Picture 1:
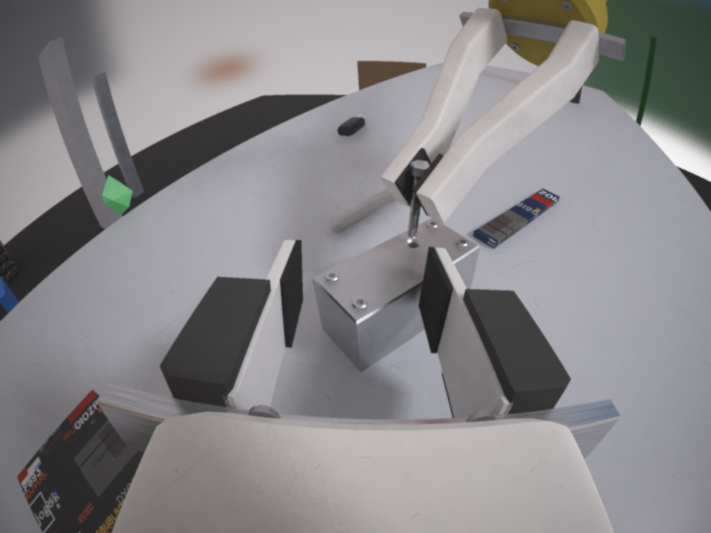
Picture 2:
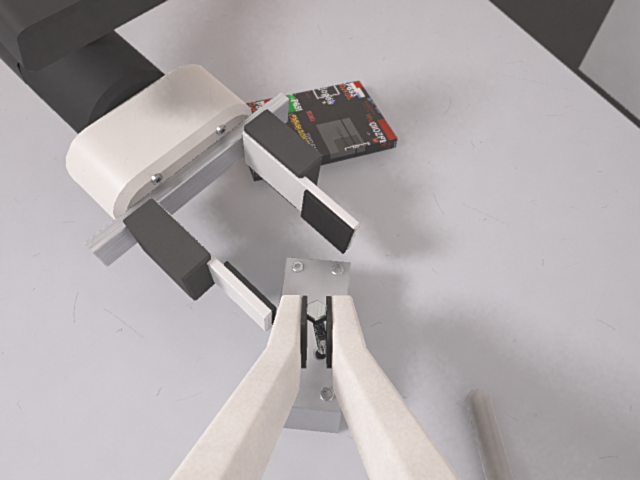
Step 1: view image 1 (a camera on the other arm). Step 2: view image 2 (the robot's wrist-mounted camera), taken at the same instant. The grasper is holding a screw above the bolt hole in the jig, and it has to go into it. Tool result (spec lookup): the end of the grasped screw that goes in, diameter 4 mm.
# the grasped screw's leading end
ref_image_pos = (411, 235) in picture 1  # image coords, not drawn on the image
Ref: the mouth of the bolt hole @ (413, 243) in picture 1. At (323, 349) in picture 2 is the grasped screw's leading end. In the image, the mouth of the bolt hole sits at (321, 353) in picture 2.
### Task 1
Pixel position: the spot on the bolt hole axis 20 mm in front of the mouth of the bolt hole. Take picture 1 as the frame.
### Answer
(415, 200)
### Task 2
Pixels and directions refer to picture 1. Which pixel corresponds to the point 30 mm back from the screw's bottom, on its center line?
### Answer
(420, 168)
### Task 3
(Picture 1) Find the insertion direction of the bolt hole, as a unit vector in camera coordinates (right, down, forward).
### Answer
[0.06, 0.75, 0.66]
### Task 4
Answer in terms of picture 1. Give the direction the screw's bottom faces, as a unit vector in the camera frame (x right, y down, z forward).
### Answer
[0.00, 0.71, 0.71]
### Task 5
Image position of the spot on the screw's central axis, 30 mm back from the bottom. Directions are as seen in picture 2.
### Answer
(316, 312)
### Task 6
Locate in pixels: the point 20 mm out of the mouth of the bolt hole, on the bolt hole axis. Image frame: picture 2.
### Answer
(321, 330)
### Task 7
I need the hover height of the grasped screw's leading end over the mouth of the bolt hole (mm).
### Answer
4 mm
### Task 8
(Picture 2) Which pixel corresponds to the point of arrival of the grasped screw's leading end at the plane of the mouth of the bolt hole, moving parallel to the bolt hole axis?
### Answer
(323, 352)
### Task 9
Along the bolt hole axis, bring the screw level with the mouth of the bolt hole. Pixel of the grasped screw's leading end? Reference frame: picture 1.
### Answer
(411, 242)
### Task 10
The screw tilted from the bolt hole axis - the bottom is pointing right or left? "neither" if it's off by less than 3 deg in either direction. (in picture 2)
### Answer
Right
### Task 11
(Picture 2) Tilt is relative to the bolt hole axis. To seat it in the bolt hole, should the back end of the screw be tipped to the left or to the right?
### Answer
right
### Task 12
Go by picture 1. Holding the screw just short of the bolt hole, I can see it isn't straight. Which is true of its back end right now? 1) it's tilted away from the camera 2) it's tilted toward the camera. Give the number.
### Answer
2
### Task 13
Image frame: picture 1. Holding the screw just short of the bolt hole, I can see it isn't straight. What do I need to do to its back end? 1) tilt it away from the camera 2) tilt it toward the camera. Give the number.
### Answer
1
